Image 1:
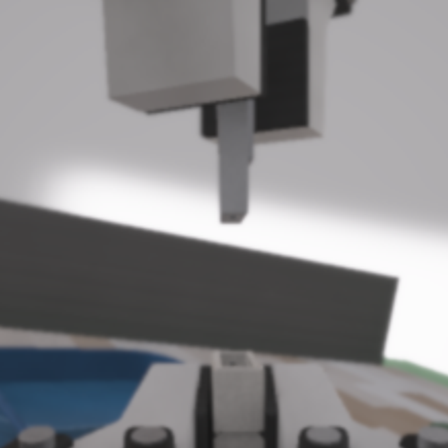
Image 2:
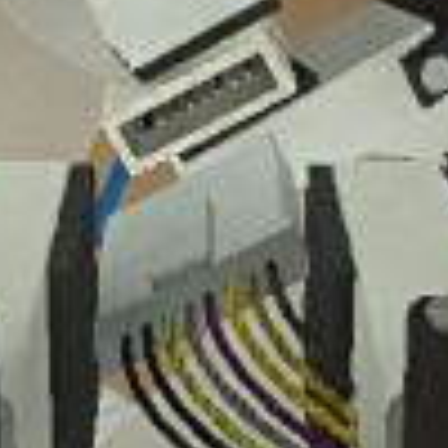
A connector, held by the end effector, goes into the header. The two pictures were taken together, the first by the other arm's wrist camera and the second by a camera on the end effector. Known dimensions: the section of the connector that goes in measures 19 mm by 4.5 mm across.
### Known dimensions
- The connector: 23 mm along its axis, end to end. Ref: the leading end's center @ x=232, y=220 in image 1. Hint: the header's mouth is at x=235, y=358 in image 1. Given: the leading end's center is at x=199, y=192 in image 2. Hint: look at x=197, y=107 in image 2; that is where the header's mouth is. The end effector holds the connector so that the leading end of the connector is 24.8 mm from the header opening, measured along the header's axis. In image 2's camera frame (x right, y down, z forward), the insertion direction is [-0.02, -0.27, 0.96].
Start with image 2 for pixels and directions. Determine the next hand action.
It's lined up and straight, so slide it straight in.

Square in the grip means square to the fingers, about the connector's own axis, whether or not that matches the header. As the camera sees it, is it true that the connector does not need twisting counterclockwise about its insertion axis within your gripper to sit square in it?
Yes

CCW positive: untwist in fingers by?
-29°
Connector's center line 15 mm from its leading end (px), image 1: x=231, y=136
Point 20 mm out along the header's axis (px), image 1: x=233, y=247
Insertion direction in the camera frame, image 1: [0.01, 1.00, 0.01]
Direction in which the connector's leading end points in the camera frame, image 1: [0.01, 1.00, 0.00]
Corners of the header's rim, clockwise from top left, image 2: x=115, y=127, x=259, y=50, x=280, y=87, x=137, y=162
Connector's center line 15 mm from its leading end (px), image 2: x=198, y=260
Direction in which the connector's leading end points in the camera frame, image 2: [-0.01, -0.27, 0.96]
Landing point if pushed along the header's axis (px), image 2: x=198, y=107
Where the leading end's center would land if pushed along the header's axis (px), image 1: x=234, y=358

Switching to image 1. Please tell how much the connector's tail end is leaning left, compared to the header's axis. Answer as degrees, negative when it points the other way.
0

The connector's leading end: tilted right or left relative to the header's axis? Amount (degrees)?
0°
